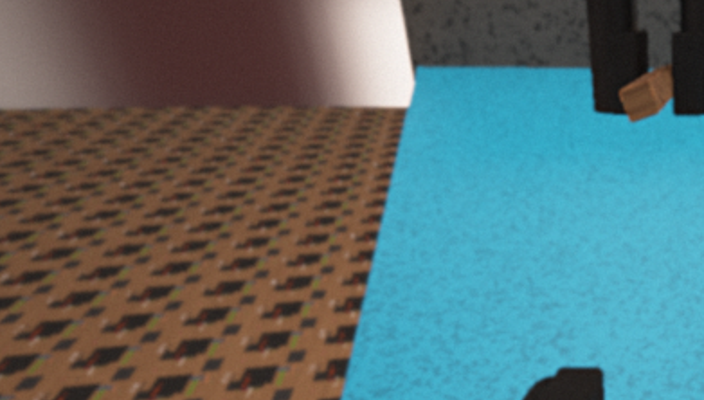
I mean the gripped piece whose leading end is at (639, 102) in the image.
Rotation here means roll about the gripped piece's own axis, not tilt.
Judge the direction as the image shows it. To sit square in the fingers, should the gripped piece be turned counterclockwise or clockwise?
Clockwise
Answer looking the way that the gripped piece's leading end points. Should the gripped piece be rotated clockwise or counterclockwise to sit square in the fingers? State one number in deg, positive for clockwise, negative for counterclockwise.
-18.9
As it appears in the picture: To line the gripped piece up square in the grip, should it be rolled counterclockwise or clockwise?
Clockwise
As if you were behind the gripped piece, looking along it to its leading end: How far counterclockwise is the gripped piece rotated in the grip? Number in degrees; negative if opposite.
-18.9
